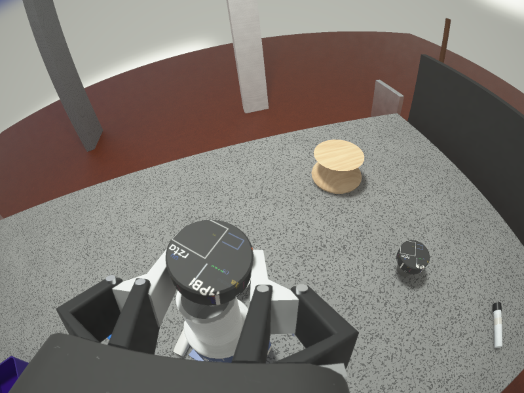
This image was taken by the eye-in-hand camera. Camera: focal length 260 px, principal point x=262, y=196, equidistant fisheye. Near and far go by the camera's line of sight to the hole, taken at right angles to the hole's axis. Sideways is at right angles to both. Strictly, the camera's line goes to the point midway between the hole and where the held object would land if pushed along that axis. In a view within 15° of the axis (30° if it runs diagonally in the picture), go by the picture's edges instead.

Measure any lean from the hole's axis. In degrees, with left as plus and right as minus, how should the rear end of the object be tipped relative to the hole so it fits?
+4°
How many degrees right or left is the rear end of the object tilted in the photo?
4° right.
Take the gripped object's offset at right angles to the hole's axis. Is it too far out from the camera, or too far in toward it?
Too far out from the camera, 1 mm.
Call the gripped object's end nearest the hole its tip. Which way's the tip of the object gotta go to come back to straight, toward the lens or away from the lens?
Toward
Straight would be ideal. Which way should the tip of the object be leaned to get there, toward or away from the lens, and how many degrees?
Toward the lens, 8°
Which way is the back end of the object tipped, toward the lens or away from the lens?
Toward the lens
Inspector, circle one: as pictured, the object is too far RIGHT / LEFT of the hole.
Right
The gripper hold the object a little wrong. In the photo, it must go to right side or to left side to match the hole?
Left side
